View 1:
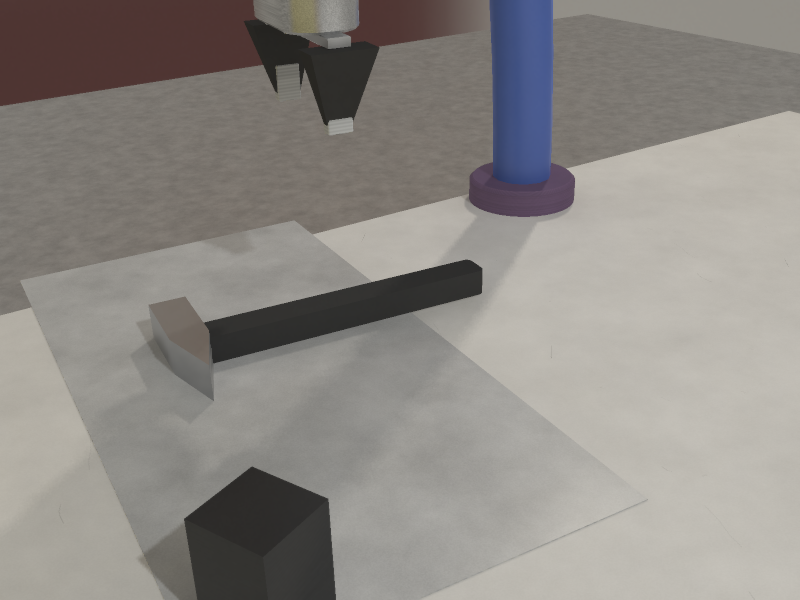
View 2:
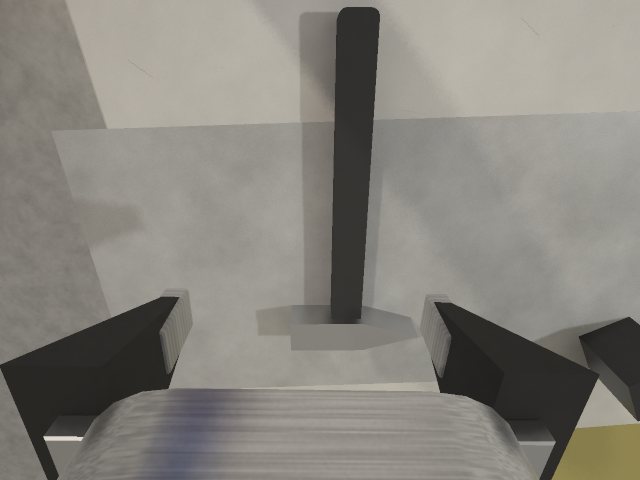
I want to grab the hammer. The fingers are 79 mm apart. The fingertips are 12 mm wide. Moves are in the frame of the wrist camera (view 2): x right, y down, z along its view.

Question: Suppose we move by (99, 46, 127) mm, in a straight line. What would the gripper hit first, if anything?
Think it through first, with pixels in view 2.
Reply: Path of the gripper's tip: (307, 309) to (459, 343)
Height above the table: 132 mm to 37 mm
Nothing is in the way.
Answer: Nothing

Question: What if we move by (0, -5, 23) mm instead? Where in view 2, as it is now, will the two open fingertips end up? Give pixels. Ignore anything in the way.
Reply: (211, 285) and (406, 289)

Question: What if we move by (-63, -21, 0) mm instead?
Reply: (5, 246) and (239, 251)

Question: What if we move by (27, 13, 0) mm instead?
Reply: (271, 346) and (500, 350)

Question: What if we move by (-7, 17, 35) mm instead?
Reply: (202, 333) and (383, 336)

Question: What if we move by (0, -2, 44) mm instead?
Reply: (224, 285) and (396, 289)

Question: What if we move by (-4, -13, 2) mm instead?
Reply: (180, 268) and (407, 273)

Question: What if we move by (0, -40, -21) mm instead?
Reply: (165, 178) and (442, 186)
